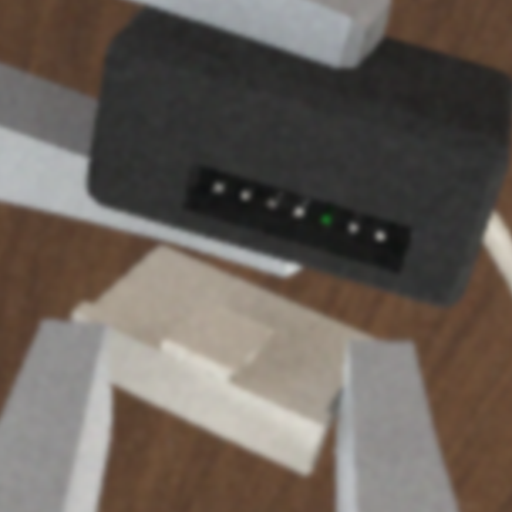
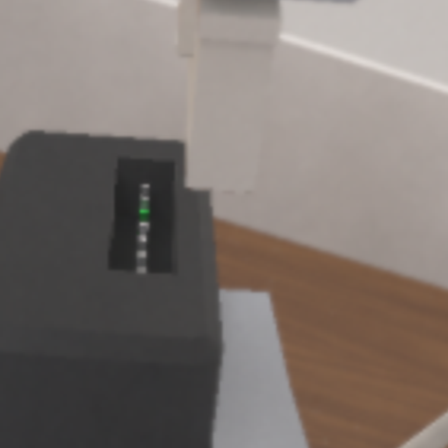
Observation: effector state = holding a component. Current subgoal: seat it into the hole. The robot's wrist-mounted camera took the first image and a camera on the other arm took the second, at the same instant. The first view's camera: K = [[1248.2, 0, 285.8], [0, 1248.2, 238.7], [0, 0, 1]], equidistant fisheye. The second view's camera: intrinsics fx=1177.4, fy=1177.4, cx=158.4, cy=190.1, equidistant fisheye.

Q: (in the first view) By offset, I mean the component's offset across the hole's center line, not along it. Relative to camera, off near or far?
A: Far
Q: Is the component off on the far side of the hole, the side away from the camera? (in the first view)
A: Yes
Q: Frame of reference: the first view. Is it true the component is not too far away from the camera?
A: No
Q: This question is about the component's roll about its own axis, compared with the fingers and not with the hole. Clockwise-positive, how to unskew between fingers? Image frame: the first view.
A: -9.9°
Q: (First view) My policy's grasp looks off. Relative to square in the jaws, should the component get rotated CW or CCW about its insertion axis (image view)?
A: CCW
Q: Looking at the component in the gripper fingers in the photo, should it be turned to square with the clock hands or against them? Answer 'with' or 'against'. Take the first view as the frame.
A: against
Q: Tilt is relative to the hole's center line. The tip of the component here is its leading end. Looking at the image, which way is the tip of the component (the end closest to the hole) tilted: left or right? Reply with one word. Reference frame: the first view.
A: right
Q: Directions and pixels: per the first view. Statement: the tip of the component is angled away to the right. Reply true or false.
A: true
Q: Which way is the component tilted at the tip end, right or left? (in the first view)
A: Right
